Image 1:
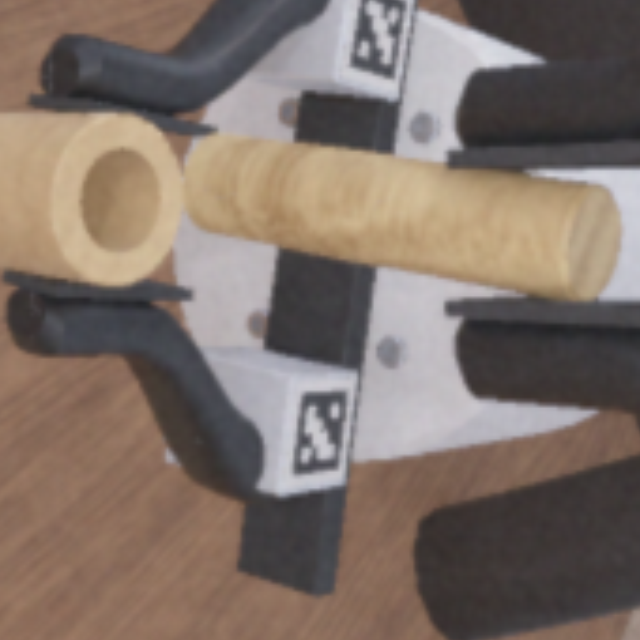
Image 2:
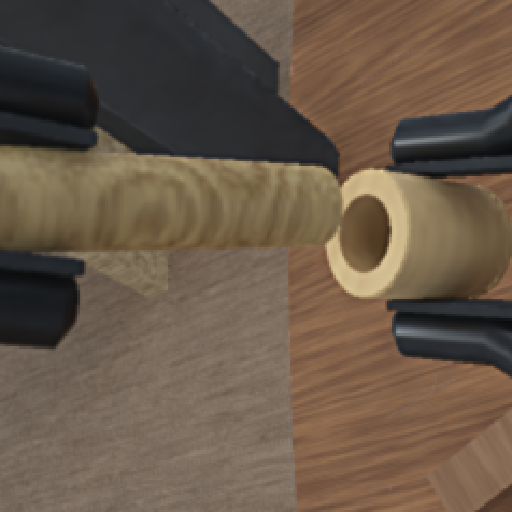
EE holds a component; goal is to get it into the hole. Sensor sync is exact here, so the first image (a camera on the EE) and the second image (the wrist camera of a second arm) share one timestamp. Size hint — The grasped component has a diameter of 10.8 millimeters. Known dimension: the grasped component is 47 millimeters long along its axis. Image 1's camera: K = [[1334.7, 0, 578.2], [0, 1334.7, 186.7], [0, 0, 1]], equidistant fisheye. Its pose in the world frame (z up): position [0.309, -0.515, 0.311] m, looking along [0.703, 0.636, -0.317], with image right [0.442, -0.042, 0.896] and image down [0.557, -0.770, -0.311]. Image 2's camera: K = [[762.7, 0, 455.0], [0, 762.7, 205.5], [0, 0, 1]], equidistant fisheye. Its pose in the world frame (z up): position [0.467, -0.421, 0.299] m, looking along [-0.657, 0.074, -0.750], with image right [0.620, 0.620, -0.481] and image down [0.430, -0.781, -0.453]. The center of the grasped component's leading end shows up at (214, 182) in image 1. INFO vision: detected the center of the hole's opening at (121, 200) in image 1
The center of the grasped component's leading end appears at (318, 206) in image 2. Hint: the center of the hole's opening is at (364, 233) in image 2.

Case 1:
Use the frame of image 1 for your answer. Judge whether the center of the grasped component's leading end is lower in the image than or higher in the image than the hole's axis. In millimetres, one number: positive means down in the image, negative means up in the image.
-3

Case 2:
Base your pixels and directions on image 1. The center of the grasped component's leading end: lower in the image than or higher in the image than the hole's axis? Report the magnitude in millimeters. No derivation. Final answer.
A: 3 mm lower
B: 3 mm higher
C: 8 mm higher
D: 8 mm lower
B

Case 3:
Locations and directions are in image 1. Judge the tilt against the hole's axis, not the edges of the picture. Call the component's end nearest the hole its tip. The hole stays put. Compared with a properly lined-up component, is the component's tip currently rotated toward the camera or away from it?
The tip is rotated 3° toward the camera.

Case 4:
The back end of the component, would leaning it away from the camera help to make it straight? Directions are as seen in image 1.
No

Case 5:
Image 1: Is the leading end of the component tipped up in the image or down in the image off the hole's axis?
up

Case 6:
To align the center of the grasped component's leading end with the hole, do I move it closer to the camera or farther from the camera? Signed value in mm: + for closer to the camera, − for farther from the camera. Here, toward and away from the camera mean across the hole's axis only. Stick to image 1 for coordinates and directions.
4

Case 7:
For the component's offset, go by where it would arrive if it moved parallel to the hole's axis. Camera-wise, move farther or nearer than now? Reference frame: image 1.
Nearer
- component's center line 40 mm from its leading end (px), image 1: (530, 234)
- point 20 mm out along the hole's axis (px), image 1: (244, 210)
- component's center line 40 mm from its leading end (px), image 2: (31, 200)
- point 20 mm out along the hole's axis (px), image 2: (249, 223)
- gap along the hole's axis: 11 mm
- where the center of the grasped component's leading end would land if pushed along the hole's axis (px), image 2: (381, 213)
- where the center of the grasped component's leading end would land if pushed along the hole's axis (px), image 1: (148, 178)
